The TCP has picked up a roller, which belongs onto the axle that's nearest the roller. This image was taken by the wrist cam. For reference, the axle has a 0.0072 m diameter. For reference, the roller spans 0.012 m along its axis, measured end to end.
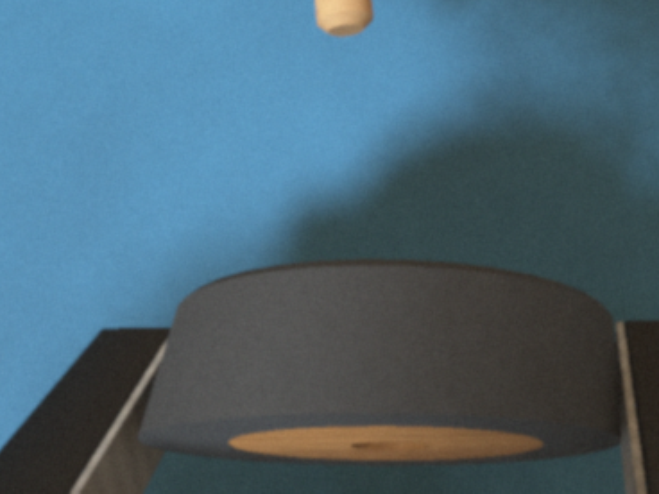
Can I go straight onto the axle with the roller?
No. Swing the roller's tail end 13° right and 14° away from the camera, pivoting on its leading end. Shift the roller 4 mm left and 3 mm toward the camera. Then slide it straight on.
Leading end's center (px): (404, 321)
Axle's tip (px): (346, 30)
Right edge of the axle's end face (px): (364, 28)
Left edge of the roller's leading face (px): (185, 316)
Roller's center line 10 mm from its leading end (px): (393, 425)
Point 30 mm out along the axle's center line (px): (367, 279)
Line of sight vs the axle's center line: 70°
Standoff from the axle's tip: 35 mm
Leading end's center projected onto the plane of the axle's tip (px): (374, 34)
